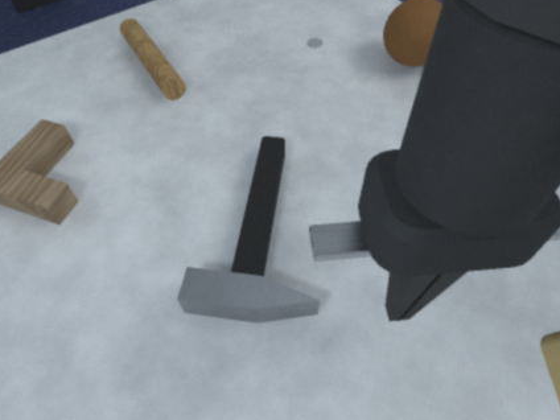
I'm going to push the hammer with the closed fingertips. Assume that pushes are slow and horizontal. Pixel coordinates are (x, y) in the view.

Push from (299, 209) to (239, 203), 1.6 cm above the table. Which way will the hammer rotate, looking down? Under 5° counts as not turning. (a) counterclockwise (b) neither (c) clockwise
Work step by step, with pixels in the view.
In the view, it goes mostly left.
The center of mass is at (240, 287).
The push's line passes above the center of mass.
Pushing left, above the center of mass, turns it counterclockwise.
Answer: a
